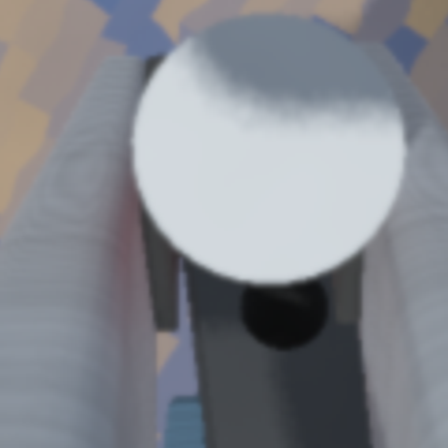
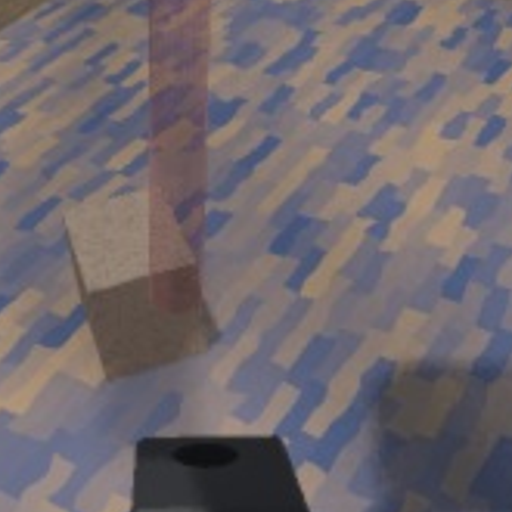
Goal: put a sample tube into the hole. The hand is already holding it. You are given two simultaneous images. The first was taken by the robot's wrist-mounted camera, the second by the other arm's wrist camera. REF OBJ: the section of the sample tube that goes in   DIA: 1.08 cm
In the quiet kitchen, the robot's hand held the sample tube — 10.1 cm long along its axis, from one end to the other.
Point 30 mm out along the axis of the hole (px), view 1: (286, 247)
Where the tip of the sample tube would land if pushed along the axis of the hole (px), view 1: (240, 289)
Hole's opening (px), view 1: (284, 307)
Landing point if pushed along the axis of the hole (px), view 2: (175, 448)
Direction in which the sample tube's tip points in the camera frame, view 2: [-0.03, 0.94, 0.35]
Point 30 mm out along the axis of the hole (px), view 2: (206, 306)
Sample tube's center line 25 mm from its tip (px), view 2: (177, 183)
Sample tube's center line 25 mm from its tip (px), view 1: (238, 217)
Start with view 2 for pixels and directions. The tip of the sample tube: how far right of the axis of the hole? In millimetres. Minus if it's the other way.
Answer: -6.1
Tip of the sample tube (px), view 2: (175, 301)
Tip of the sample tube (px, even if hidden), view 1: (234, 225)
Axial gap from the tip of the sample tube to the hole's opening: 30.2 mm
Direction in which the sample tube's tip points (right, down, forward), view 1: [-0.02, 0.21, 0.98]
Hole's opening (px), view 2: (205, 455)
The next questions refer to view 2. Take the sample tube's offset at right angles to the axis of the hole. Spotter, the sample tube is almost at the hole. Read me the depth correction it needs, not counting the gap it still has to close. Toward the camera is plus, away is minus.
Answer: +3.5 mm
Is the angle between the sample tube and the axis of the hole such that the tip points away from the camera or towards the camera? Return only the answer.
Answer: Away
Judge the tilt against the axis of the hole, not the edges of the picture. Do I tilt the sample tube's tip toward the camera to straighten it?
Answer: Yes.
